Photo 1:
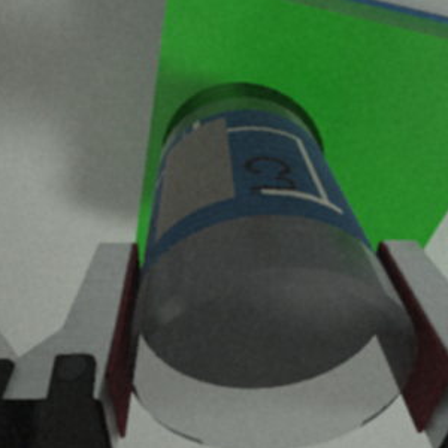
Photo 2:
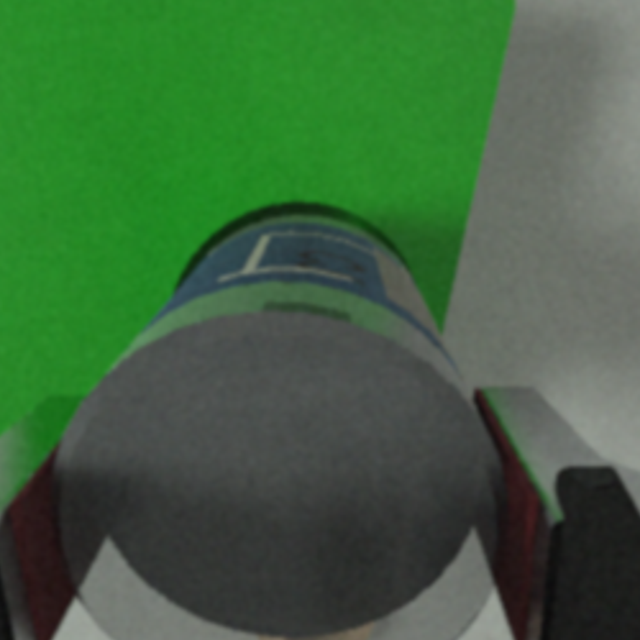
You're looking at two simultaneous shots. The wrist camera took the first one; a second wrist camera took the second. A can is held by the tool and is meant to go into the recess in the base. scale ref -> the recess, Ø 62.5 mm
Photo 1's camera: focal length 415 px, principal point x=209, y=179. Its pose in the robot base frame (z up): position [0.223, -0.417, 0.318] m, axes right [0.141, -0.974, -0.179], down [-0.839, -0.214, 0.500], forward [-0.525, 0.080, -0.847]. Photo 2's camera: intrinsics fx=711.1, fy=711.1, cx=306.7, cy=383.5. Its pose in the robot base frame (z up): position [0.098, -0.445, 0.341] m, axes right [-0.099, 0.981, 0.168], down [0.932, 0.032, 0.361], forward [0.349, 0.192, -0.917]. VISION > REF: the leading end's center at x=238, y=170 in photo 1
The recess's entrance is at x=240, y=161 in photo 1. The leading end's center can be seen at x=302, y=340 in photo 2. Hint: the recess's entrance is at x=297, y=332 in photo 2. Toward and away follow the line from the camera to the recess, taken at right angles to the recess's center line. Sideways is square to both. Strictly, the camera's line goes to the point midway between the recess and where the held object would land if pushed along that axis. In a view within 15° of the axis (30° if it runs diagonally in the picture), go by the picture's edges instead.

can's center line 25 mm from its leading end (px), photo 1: x=244, y=210
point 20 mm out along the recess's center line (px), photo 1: x=234, y=188
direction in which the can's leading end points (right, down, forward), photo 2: [0.03, -0.36, 0.93]
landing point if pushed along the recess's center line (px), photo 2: x=297, y=332
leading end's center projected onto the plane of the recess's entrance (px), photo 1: x=240, y=161
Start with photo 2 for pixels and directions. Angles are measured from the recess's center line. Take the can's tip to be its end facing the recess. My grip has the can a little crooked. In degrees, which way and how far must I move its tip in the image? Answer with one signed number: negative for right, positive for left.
10°
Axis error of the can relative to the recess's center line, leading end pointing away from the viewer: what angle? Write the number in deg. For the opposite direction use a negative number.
+6
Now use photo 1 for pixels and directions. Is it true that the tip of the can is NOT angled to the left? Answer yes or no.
no
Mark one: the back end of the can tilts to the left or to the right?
right
